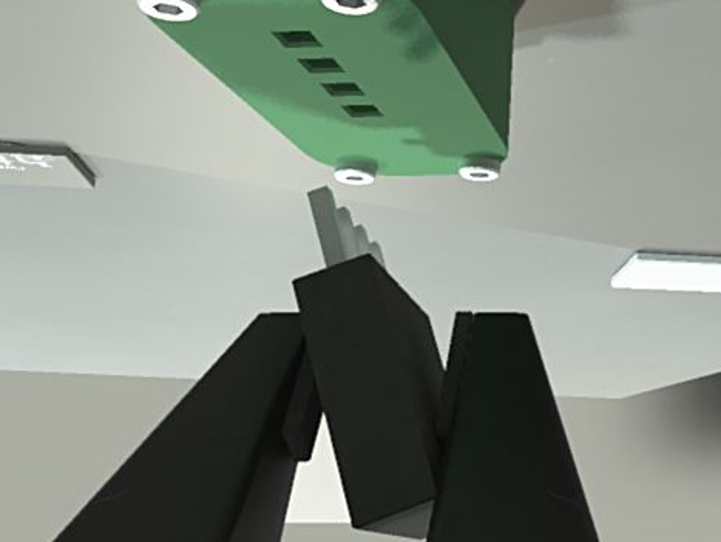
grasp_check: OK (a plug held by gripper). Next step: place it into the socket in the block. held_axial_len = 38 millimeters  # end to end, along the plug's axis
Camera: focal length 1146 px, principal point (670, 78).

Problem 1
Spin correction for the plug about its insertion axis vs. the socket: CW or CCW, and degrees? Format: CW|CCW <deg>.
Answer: CCW 4

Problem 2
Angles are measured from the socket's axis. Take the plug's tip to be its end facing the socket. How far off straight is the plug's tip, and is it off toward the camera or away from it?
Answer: 8°, away from the camera

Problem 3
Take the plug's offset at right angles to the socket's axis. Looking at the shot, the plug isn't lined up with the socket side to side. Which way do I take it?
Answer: Left

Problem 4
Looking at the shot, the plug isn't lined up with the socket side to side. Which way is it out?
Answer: Right

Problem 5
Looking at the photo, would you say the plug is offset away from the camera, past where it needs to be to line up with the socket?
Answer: Yes

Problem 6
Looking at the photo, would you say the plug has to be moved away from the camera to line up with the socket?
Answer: No

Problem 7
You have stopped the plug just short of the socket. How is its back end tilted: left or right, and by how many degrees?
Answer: Right, 19°

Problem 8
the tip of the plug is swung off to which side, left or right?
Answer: left
